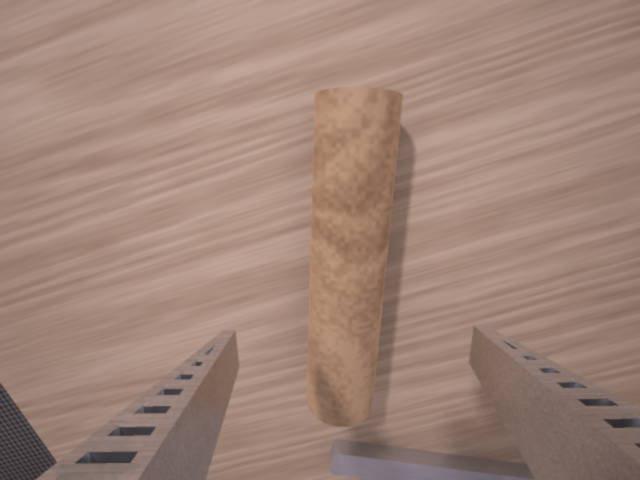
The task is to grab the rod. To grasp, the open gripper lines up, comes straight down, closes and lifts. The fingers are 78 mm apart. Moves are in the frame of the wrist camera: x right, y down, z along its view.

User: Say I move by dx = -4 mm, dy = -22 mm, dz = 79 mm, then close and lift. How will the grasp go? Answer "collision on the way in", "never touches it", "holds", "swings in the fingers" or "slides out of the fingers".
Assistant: holds

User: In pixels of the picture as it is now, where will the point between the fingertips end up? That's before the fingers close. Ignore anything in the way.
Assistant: [331, 263]

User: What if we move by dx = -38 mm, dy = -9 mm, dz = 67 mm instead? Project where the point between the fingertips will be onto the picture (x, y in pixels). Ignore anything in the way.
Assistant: [270, 287]

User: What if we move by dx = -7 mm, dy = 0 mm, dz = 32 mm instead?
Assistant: [330, 322]

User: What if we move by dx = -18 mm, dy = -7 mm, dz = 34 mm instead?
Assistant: [305, 305]
